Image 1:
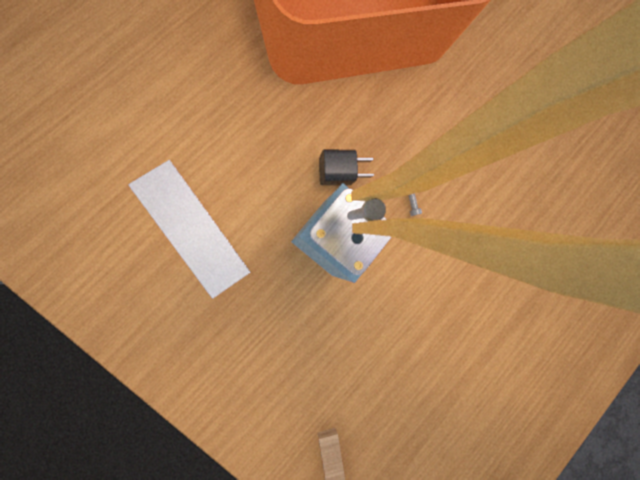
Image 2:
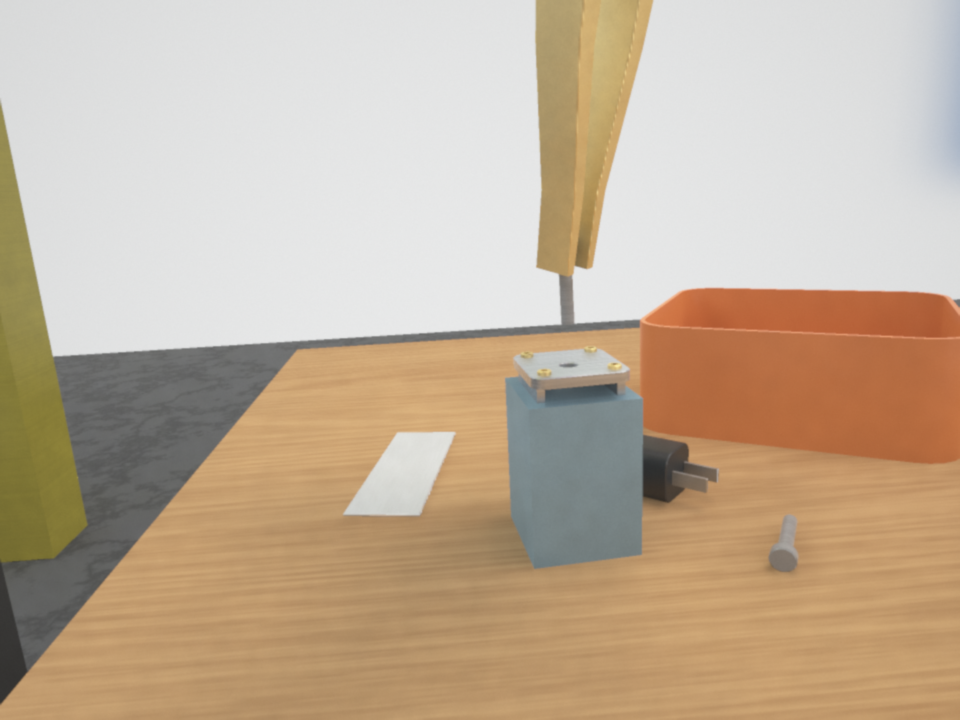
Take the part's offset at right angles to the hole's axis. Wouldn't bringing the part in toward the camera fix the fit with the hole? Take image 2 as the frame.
Yes

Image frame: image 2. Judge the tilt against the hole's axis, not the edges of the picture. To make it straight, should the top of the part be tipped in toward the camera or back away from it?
It should be tipped 4 degrees back away from the camera.

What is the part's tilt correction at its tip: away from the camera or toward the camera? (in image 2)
The tip needs 4° toward the camera.
